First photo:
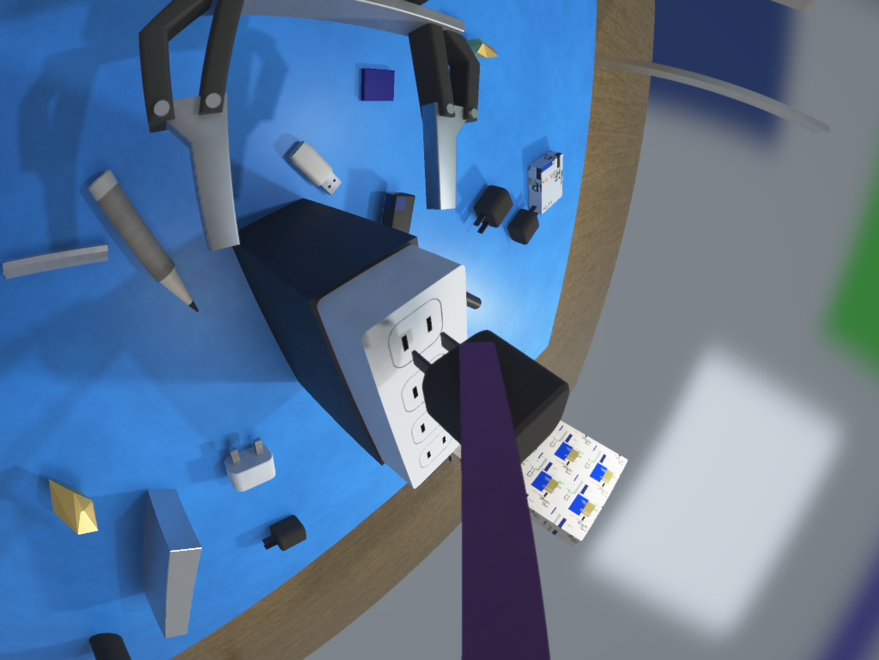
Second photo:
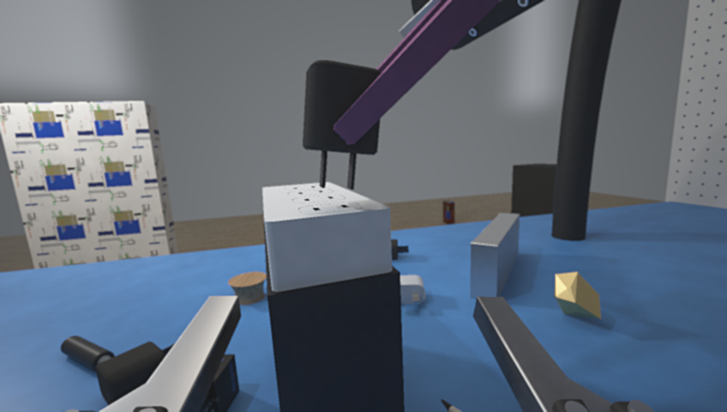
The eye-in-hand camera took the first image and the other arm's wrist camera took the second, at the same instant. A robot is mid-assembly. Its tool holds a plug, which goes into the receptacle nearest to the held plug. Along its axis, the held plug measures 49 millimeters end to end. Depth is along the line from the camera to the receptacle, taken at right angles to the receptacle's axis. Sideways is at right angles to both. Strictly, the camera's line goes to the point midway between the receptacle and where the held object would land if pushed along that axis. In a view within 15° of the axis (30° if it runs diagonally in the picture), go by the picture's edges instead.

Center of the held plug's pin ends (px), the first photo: [428, 347]
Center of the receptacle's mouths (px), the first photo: [417, 333]
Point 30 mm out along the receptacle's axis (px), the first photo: [482, 373]
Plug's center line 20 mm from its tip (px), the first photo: [467, 379]
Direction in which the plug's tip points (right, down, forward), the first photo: [-0.64, -0.48, 0.60]
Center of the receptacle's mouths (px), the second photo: [330, 207]
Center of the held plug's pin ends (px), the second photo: [336, 188]
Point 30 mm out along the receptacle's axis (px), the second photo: [325, 138]
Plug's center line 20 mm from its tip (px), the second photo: [339, 142]
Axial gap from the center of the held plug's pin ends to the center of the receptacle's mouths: 8.4 mm
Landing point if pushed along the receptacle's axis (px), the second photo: [337, 207]
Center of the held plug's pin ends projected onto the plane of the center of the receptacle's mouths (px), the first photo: [411, 336]
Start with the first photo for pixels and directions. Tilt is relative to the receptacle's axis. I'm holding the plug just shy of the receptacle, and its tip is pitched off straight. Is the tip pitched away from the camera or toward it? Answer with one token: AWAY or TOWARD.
AWAY
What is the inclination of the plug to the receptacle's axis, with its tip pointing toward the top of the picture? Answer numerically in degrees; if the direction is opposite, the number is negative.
6
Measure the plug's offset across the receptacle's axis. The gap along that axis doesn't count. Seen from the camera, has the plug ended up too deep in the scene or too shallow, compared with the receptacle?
Too shallow
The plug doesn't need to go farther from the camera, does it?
Yes, it does.
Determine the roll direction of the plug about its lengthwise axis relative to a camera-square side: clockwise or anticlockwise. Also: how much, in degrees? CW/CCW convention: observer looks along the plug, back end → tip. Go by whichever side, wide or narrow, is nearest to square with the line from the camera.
28 deg clockwise
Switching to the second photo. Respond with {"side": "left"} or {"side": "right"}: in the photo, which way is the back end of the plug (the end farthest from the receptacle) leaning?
{"side": "right"}
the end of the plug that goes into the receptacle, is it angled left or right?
left
